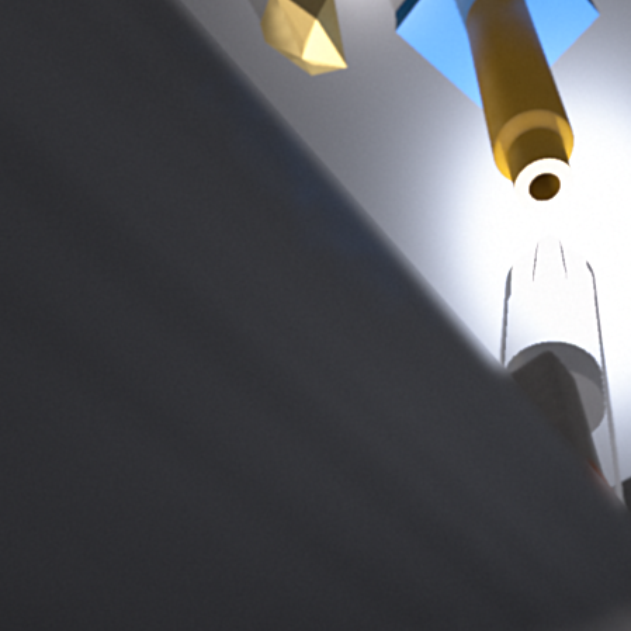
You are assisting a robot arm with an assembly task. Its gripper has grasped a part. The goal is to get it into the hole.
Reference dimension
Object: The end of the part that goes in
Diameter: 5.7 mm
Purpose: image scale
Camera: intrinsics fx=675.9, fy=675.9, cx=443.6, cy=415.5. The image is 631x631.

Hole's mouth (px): [544, 187]
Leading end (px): [549, 245]
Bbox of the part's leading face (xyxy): [536, 234, 562, 257]
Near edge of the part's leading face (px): [546, 234]
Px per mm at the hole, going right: 5.2
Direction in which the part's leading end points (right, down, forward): [0.10, -0.67, 0.74]
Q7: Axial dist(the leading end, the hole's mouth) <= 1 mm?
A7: No
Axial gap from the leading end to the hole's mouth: 20.6 mm
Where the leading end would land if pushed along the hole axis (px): [531, 181]
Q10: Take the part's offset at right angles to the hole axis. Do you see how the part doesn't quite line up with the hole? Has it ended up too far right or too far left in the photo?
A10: It's ended up too far left.
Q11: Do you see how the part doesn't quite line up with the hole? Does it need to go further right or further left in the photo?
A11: It needs to go further right.
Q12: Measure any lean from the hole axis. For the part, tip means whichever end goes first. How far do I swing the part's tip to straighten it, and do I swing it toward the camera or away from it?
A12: 11°, toward the camera
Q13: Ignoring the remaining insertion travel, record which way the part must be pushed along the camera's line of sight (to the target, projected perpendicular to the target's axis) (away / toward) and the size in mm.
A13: Away, 2.3 mm
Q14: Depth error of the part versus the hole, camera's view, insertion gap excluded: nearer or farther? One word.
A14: nearer
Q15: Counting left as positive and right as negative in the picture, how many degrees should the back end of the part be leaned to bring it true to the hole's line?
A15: -6°
